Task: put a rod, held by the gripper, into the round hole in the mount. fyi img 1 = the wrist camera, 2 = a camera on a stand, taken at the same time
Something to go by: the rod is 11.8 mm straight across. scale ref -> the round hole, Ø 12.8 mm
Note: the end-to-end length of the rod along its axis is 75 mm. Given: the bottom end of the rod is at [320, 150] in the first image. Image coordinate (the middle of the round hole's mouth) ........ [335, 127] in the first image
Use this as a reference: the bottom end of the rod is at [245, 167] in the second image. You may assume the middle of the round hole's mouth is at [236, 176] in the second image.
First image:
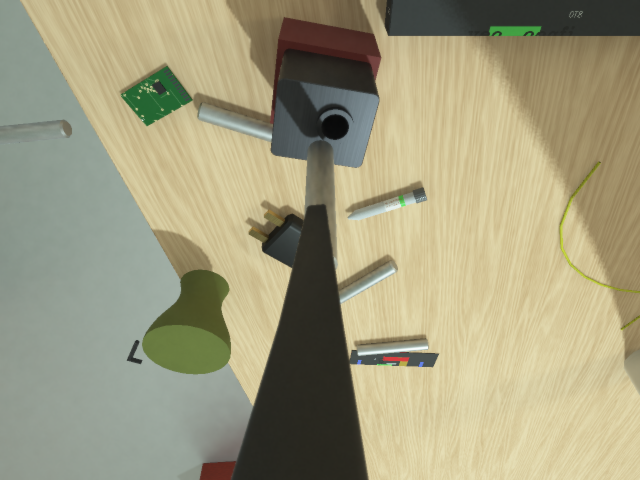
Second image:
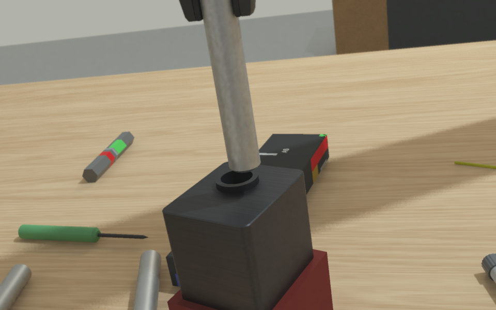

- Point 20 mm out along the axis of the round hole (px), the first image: [336, 149]
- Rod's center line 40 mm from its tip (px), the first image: [320, 203]
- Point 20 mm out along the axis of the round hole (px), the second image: [228, 129]
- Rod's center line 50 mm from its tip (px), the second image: [223, 32]
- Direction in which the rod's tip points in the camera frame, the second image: [0.15, 0.91, 0.39]
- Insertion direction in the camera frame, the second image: [0.15, 0.91, 0.39]
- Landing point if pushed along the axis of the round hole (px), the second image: [248, 185]
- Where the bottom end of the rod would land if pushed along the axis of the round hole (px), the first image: [320, 142]
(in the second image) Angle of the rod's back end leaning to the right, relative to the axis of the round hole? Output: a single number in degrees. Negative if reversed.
0
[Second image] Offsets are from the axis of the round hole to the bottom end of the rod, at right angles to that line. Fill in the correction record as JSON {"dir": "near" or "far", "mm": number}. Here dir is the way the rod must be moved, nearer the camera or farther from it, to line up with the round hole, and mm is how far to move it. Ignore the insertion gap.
{"dir": "far", "mm": 9.4}
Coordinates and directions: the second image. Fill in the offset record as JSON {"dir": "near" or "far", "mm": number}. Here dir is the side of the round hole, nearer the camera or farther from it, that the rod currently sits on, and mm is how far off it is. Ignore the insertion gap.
{"dir": "near", "mm": 9.4}
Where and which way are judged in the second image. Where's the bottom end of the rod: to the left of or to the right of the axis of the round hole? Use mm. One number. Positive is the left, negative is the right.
-3.9
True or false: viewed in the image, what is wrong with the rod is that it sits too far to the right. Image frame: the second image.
True
